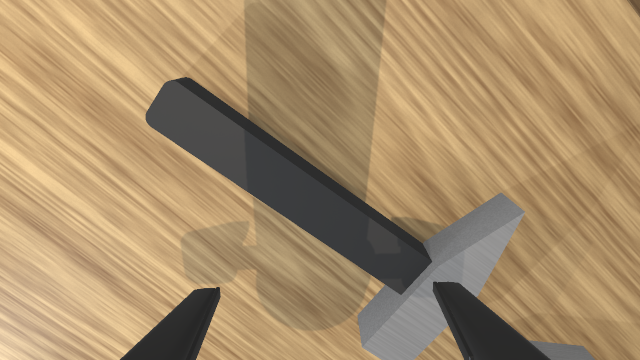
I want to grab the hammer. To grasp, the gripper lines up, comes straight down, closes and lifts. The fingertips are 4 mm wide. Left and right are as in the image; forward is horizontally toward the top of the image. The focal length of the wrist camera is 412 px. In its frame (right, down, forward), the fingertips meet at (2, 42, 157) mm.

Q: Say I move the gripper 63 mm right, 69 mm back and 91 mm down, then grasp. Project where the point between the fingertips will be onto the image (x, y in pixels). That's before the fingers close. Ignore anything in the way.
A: (421, 302)

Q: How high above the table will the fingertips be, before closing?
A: 12 mm

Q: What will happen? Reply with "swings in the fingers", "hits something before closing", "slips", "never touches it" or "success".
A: swings in the fingers
